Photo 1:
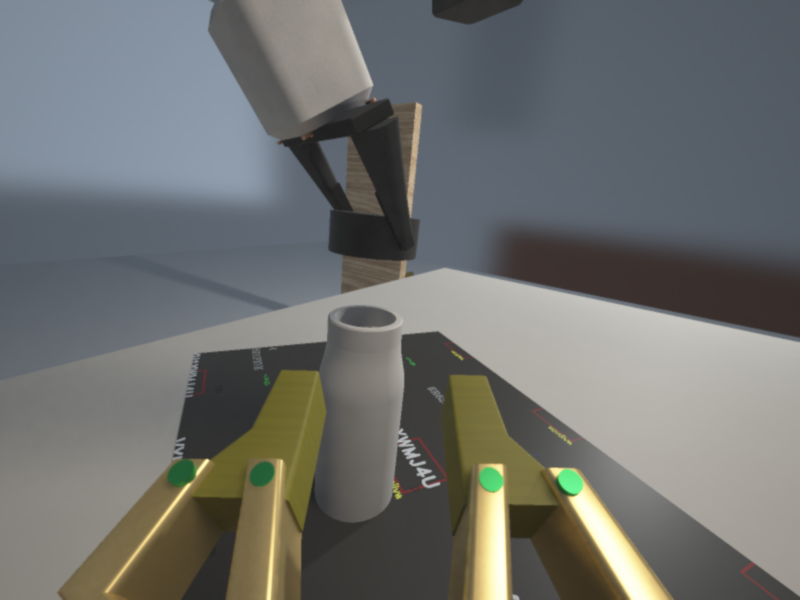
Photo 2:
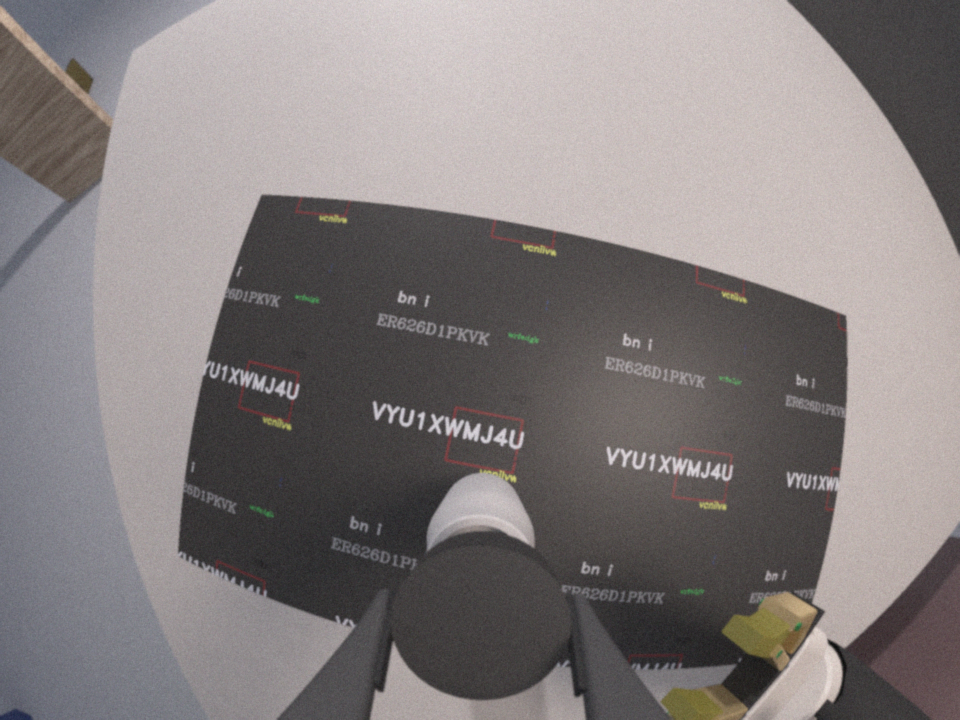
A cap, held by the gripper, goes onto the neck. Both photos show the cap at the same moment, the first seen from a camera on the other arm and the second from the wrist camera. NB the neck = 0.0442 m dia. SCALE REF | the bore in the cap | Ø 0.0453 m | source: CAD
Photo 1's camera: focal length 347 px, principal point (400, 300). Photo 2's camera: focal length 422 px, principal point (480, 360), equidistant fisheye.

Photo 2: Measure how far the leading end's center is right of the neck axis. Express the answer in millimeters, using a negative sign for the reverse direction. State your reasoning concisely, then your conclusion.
Leading end at (482, 602), neck at (479, 567)
Gap along the axis ≈ 37.8 mm
Pushed straight on, it lands at (483, 567)
Its miss has a component of 4.1 px right
Scale that way ≈ 2.51 px/mm
Offset = 4.1 / 2.51 = 1.6 mm
=> 1.6
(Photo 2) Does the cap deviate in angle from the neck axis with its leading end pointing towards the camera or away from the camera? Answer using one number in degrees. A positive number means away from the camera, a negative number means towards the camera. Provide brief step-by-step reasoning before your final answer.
If it were straight, the cap would be seen about 23° from end-on
It's seen about 21° from end-on
Its tail end leans 23 - 21 = 2° towards the camera, so its leading end points away from the camera
=> 2
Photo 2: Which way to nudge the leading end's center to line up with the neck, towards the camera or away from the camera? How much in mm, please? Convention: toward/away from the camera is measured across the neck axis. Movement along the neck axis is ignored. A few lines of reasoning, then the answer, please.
Photo 2: leading end at (482, 602), neck at (479, 567)
Photo 1: leading end at (372, 253), neck at (366, 316)
Let g be the gap along the axis, d the offset away from photo 2's camera, and s the offset to the right in photo 2
s ≈ 1.7 mm
In photo 2 it looks 11.6 mm out along the axis: 0.32 g + 0.95 d - 0.01 s = 11.6
In photo 1 it looks 35.2 mm out along the axis: 0.94 g - 0.17 d - 0.29 s = 35.2
Solving: g = 37.9 mm, d = -0.5 mm
=> away, 0.5 mm
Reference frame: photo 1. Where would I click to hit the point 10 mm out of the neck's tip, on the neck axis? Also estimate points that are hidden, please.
(367, 300)
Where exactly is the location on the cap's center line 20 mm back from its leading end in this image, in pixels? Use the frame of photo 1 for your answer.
(375, 216)
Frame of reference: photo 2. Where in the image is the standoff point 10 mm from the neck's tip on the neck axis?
(478, 575)
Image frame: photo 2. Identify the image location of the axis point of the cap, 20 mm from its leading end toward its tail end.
(480, 628)
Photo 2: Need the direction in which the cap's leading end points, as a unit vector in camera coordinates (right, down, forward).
[0.04, 0.21, 0.98]
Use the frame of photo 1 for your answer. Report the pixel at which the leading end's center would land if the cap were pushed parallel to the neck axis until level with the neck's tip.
(367, 317)
